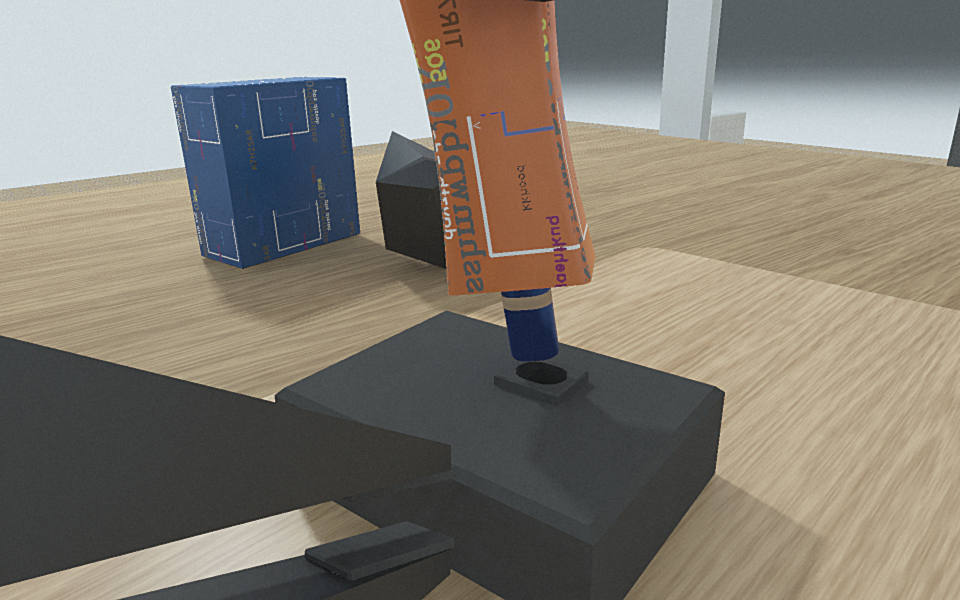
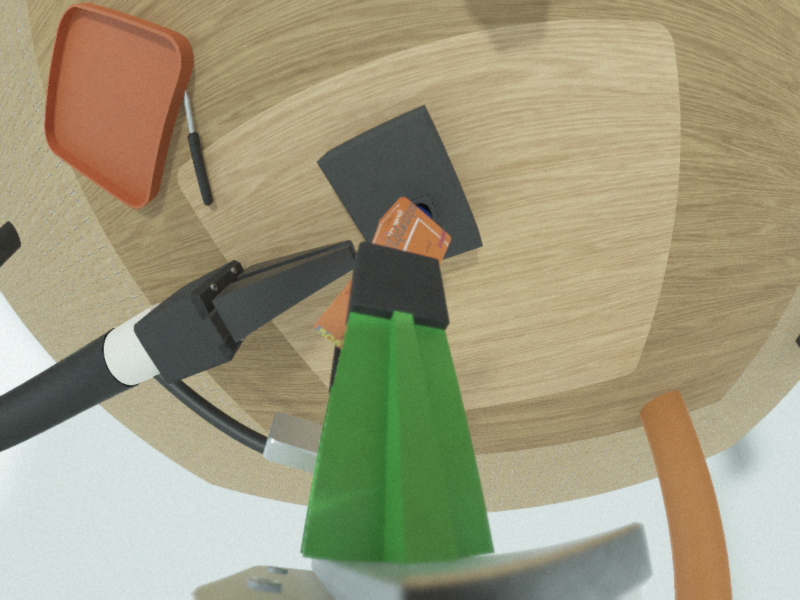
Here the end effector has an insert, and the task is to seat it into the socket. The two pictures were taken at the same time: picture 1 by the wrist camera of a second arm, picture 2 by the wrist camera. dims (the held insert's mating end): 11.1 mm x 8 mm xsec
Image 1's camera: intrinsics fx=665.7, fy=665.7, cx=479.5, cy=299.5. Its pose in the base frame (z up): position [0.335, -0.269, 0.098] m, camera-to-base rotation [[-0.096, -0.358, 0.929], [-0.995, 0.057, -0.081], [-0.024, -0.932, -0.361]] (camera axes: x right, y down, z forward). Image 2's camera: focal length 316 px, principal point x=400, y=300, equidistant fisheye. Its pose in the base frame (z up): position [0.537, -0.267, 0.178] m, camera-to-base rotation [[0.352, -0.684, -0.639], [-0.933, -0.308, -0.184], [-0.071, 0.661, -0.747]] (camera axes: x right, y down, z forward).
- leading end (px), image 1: x=535, y=353
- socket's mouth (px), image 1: x=541, y=372
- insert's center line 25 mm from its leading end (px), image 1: x=519, y=249
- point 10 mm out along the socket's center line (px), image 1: x=541, y=332
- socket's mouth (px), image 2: x=422, y=213
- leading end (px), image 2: x=420, y=215
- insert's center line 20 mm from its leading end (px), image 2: x=414, y=231
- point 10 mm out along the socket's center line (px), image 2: x=422, y=222
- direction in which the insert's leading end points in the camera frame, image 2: [0.20, -0.60, 0.78]
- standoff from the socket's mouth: 4.6 mm
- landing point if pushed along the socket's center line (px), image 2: x=421, y=211
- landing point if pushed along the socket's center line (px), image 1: x=535, y=371
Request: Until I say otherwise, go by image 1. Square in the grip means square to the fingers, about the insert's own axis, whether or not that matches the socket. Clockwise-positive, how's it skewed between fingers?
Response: +21°
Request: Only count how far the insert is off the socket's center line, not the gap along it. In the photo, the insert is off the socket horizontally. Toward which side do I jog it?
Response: The right side
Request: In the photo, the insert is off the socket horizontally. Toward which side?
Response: The left side
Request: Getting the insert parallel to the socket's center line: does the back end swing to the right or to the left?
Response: right
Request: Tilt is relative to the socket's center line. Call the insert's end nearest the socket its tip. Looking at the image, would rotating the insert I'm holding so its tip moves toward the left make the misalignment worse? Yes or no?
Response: No
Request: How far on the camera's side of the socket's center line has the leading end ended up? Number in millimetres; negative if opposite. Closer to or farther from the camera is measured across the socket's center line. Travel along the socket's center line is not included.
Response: -0.7
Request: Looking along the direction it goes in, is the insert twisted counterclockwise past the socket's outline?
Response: Yes.
